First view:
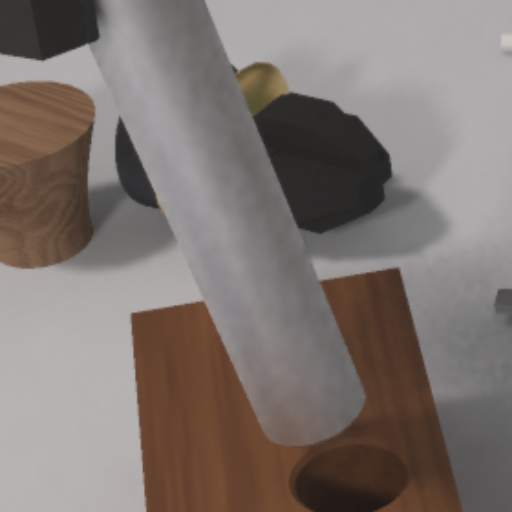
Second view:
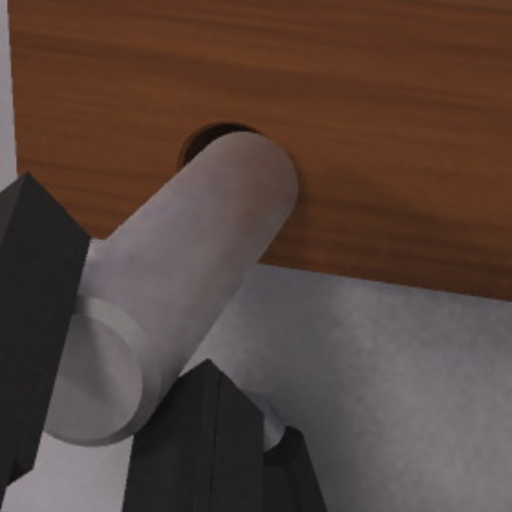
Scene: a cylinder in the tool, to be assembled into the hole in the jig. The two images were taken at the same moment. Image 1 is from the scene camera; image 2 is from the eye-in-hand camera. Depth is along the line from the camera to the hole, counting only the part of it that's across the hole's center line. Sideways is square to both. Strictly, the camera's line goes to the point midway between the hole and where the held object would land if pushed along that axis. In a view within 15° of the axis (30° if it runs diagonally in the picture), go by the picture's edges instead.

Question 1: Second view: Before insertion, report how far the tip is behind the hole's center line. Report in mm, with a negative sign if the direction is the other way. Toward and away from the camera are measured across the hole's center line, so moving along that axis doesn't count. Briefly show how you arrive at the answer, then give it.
The second view: tip at [246, 182], hole at [232, 176]
The first view: tip at [316, 417], hole at [350, 476]
Let g be the gap along the axis, d the offset away from the second view's camera, and s the offset to the right in the second view
s ≈ 2.6 mm
In the second view it looks -0.3 mm out along the axis: 0.48 g + 0.88 d - 0.01 s = -0.3
In the first view it looks 10.2 mm out along the axis: 0.78 g - 0.26 d + 0.57 s = 10.2
Solving: g = 9.4 mm, d = -5.4 mm
Answer: -5.4

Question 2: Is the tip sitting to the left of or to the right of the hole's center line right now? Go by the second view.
Right

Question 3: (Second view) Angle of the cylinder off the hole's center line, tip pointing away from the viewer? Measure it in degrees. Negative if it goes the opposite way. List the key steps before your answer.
Tip at [246, 182]
50 mm back along its center line: [169, 272]
If it were straight, that would be at [156, 337]
The difference has a component of 58.2 px toward the viewer
At about 6.16 px/mm, that's 58.2 / 6.16 = 9.4 mm
Its back end leans asin(9.4 / 50) = 11° that way, so its tip points away from the viewer
Answer: 11
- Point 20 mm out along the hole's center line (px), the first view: [335, 378]
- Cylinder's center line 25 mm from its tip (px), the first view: [264, 295]
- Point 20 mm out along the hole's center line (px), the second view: [201, 227]
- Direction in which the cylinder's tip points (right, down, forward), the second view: [0.21, -0.33, 0.92]
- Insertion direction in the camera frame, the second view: [0.25, -0.50, 0.83]
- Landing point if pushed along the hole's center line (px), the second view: [260, 159]
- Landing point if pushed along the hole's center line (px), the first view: [324, 462]
